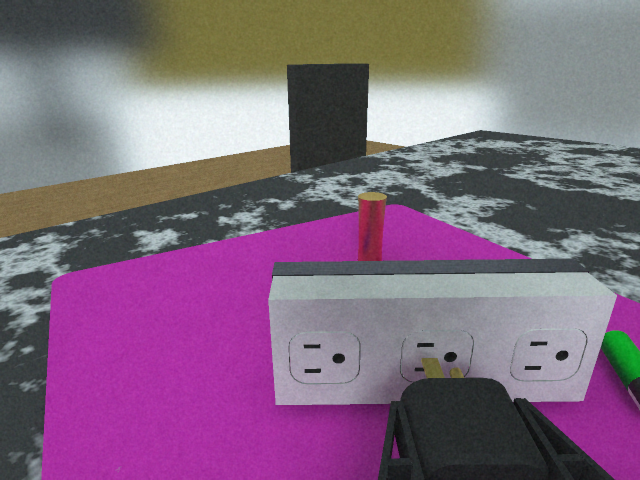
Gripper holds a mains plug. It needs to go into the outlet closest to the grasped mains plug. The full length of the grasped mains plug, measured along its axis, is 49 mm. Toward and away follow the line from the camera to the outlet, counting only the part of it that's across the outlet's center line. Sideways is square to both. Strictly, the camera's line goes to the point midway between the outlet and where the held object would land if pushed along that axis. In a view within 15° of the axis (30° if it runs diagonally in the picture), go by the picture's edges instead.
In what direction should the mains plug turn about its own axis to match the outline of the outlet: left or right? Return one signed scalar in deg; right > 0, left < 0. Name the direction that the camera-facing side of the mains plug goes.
0
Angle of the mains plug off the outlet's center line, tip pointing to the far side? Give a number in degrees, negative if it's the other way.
-1
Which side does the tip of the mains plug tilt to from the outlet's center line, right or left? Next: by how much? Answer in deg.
Right, 1°
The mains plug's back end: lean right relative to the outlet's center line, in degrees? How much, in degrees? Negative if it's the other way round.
-1
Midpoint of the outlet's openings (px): (436, 357)
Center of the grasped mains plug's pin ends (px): (440, 371)
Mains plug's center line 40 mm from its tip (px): (473, 460)
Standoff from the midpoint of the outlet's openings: 8 mm
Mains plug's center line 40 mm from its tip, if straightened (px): (475, 459)
